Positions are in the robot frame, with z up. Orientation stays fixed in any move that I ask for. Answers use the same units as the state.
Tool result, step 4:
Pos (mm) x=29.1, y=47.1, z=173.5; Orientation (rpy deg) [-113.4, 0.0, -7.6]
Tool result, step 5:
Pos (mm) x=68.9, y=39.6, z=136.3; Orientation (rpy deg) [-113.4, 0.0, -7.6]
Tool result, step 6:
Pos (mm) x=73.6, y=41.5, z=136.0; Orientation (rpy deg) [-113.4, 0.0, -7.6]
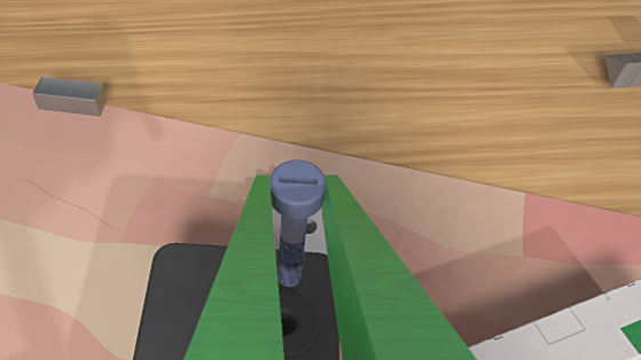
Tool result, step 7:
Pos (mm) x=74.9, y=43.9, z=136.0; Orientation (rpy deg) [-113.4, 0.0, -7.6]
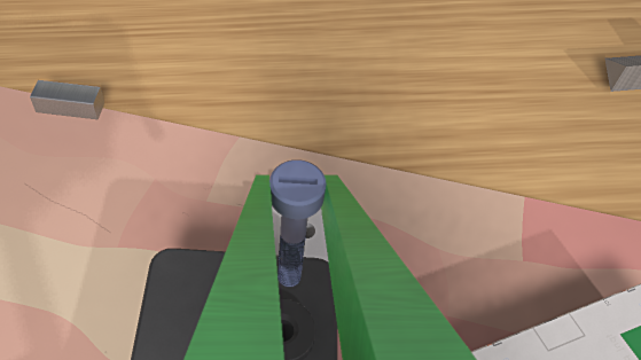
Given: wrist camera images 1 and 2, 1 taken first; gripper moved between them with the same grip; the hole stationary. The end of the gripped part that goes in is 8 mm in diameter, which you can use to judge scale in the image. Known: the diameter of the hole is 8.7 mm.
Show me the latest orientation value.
[-113.4, 0.0, -7.6]
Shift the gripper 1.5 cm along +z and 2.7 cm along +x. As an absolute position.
x=101.9, y=43.9, z=151.0
